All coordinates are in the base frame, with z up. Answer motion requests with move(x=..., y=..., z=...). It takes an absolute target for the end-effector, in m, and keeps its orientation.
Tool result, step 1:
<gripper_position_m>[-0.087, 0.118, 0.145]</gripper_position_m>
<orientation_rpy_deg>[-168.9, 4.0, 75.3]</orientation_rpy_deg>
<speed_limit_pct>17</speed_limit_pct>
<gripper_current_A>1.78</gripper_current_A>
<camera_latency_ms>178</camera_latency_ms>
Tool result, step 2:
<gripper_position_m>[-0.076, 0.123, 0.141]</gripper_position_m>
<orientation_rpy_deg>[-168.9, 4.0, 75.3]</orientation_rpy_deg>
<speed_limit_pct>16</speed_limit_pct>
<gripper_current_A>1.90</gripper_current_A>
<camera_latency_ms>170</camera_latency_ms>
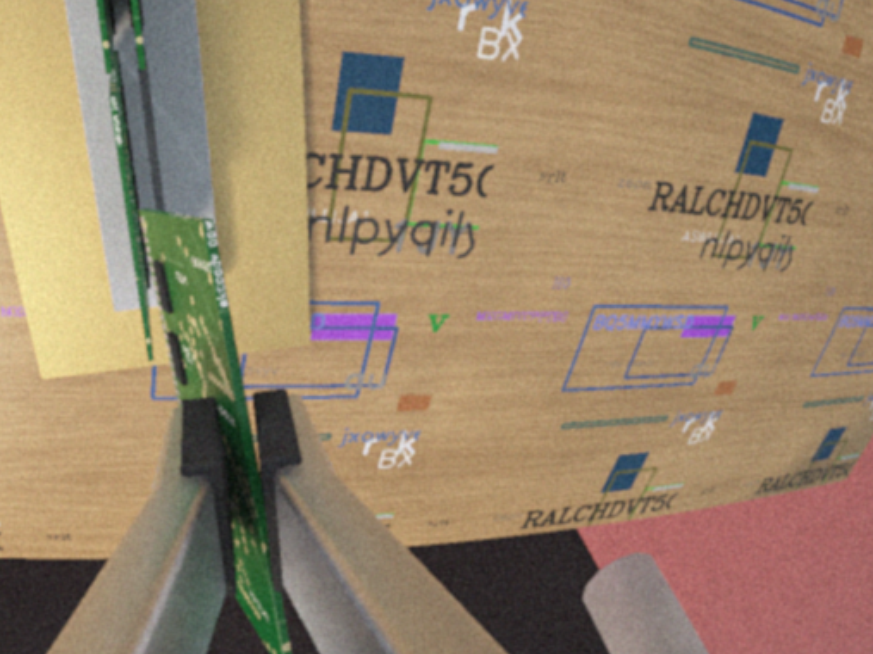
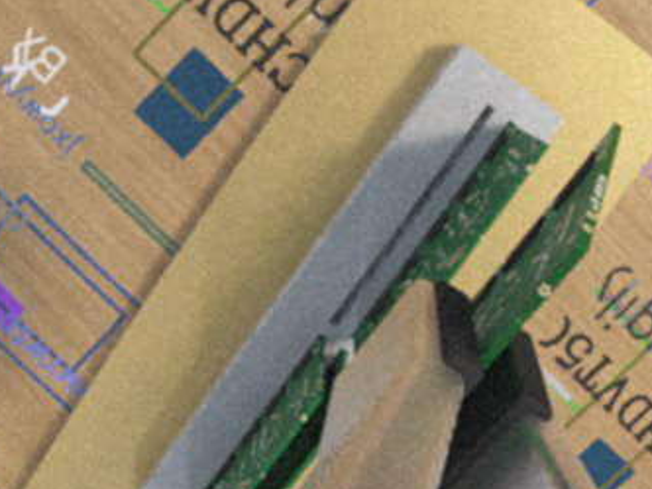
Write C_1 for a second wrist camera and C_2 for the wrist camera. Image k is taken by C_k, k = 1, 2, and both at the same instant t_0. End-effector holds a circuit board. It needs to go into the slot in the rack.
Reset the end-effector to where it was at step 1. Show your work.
Now at [-0.076, 0.123, 0.141]
Move by [-0.011, -0.005, 0.004]
x: -0.076 - 0.011 = -0.087
y: 0.123 - 0.005 = 0.118
z: 0.141 + 0.004 = 0.145
So: move(x=-0.087, y=0.118, z=0.145)
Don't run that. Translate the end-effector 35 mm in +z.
move(x=-0.076, y=0.123, z=0.176)
